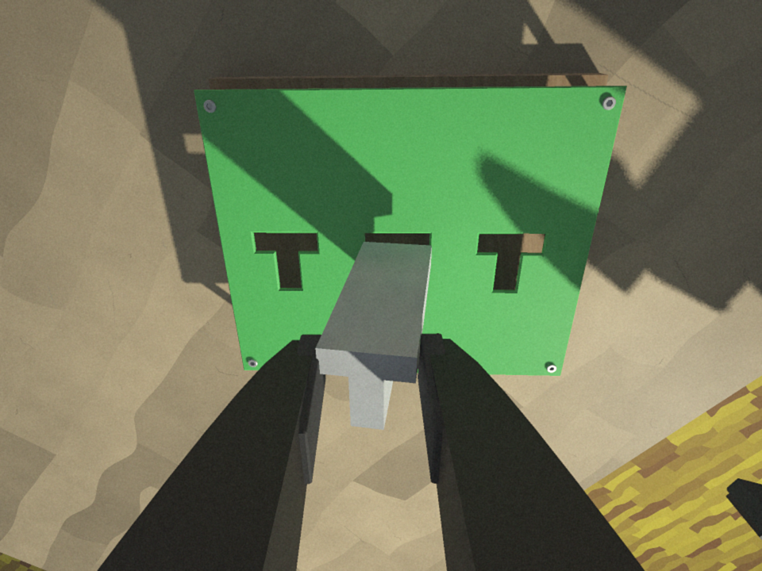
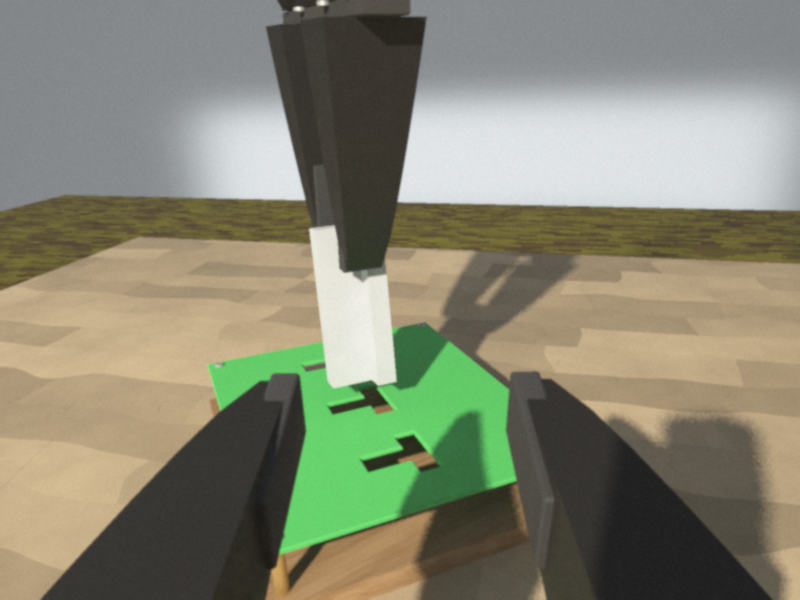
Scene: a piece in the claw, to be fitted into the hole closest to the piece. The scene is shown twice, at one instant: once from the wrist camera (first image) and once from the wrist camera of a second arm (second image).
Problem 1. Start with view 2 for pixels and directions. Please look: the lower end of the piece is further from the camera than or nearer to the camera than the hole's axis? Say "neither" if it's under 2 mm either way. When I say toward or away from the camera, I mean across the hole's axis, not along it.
neither
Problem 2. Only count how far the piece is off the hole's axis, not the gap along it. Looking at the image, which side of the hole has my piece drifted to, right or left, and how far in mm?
Right, 1 mm
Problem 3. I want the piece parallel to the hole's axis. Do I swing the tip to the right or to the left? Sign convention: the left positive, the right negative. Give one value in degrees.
2
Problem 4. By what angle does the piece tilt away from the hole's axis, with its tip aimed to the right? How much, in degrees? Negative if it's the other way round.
2
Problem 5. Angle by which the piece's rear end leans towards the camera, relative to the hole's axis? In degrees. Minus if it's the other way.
-7
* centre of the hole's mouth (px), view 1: [396, 263]
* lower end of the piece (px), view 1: [396, 274]
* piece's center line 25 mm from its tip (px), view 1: [388, 305]
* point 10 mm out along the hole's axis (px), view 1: [396, 273]
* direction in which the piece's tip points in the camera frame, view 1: [0.17, -0.47, 0.86]
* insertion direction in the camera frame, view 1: [0.04, -0.48, 0.88]
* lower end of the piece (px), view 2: [358, 378]
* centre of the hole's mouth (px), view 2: [358, 402]
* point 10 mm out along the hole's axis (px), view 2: [356, 383]
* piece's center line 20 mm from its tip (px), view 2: [354, 337]
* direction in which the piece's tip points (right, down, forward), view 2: [0.08, 0.97, 0.25]
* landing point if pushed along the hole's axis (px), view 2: [360, 401]
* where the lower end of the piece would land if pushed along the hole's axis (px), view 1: [396, 261]
